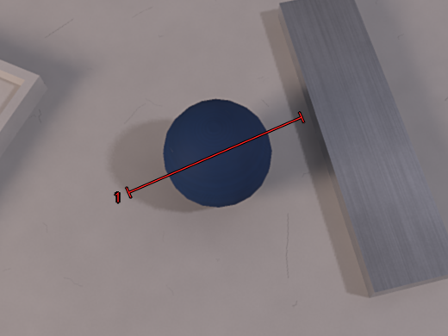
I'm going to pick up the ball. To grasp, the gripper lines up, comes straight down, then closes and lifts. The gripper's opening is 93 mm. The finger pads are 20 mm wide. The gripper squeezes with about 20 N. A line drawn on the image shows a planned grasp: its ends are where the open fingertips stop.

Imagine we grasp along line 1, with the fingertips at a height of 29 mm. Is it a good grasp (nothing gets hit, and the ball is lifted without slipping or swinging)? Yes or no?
Yes
